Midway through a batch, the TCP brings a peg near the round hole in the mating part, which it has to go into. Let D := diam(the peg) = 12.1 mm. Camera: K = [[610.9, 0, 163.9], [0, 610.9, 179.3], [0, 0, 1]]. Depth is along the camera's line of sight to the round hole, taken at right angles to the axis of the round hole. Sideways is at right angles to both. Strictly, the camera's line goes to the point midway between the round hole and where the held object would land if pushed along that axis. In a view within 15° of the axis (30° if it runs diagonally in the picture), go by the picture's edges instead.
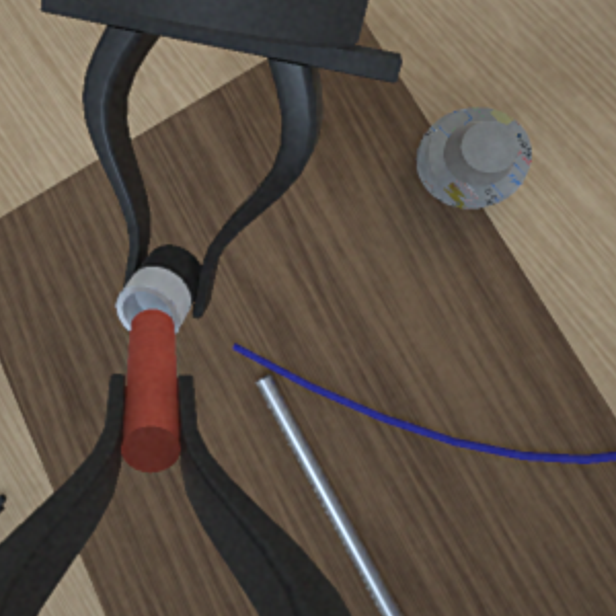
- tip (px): [152, 328]
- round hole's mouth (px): [147, 314]
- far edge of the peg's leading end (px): [143, 345]
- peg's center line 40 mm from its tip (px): [150, 438]
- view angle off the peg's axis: 33.9°
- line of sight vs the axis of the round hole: 42.6°
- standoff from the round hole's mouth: 9.1 mm
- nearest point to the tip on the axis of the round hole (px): [135, 333]
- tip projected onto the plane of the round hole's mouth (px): [164, 309]
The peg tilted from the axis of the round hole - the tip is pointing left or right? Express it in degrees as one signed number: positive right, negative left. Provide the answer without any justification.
-16.5
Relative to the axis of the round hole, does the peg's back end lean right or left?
right
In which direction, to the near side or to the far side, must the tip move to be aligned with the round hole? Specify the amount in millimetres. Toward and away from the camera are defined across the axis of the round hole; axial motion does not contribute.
far side, 5.2 mm
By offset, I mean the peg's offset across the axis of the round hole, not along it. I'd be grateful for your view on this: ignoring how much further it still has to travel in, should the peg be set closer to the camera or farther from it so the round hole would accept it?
farther
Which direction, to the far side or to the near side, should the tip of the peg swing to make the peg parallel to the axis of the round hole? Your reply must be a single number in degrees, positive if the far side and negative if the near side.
-13.7
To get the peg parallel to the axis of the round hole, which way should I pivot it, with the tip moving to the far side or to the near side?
near side
